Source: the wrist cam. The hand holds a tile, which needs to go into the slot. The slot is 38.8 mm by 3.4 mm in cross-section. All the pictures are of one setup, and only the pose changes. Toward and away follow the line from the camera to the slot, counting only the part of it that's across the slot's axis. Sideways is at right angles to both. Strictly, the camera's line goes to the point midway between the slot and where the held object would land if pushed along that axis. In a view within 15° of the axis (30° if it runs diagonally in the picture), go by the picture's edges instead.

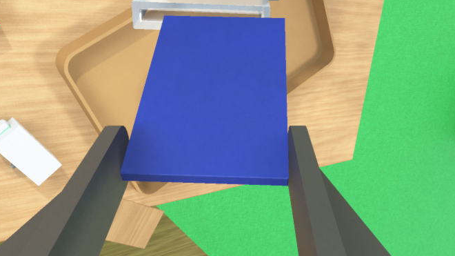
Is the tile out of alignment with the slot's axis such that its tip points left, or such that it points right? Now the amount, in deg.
right, 1°

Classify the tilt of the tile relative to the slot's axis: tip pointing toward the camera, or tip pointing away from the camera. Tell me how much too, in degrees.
toward, 17°
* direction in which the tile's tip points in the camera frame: [0.04, -0.73, 0.69]

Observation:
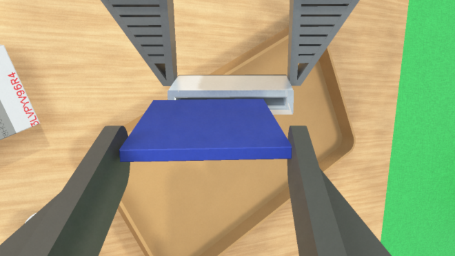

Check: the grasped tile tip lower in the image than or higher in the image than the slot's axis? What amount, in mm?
higher, 0.1 mm

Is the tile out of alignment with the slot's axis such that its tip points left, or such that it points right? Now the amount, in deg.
left, 4°

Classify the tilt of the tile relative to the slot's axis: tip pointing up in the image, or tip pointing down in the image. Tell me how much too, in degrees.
down, 4°
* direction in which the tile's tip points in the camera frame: [-0.06, -0.26, 0.96]

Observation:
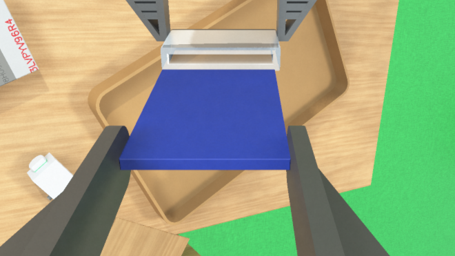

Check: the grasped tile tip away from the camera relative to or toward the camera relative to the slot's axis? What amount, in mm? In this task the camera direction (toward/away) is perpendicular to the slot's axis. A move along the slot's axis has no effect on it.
0.0 mm

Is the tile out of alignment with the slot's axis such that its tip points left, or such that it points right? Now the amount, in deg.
0°

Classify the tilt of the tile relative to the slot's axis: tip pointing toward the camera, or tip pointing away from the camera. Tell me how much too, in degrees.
0°
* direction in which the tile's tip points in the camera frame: [0.00, -0.45, 0.90]

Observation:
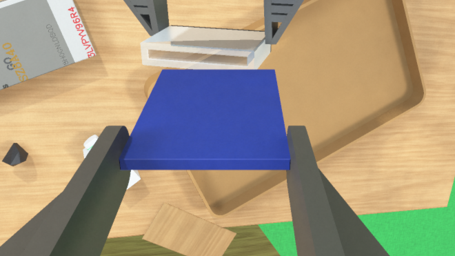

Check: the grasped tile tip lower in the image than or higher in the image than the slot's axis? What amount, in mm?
lower, 0.5 mm

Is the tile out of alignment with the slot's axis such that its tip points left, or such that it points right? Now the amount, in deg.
left, 15°
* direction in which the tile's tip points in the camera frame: [0.00, -0.45, 0.90]

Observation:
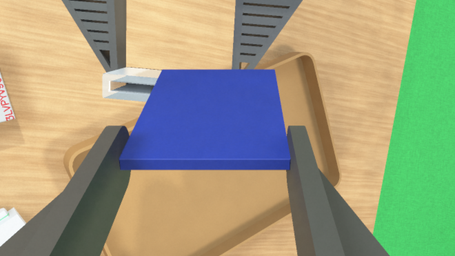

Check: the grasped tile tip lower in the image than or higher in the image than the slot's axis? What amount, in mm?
higher, 6.8 mm

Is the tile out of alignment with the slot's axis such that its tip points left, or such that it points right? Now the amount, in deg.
left, 4°

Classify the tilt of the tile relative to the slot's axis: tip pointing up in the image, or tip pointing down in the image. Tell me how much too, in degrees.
up, 13°
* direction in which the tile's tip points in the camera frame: [0.00, -0.45, 0.90]

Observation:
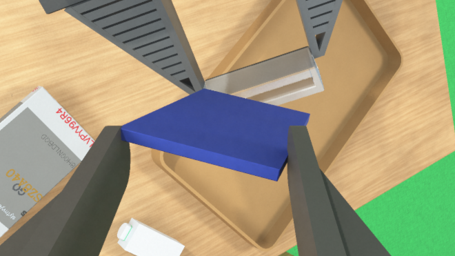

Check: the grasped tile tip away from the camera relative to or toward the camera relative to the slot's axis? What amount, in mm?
away, 0.2 mm

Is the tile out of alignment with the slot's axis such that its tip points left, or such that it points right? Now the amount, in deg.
right, 12°

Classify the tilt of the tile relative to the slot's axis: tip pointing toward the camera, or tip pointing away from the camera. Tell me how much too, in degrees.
away, 12°
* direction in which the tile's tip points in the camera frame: [0.22, -0.25, 0.94]

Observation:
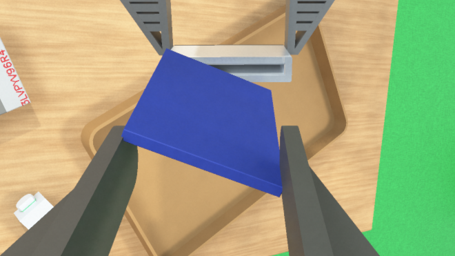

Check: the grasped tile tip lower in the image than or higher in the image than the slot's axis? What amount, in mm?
lower, 0.5 mm

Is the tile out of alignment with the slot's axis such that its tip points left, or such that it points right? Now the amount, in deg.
right, 1°

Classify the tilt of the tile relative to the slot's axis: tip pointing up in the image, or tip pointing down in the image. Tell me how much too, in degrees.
up, 6°
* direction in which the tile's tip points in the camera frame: [0.00, -0.45, 0.90]

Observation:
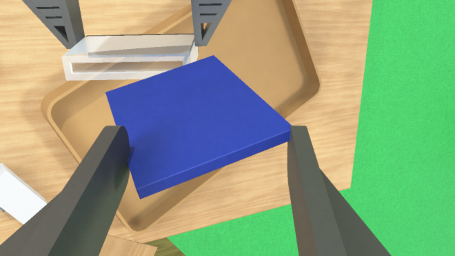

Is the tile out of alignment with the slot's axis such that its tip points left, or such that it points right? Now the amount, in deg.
left, 16°

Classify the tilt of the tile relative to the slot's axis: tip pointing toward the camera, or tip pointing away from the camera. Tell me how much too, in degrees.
away, 11°
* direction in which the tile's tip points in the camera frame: [-0.34, -0.41, 0.85]
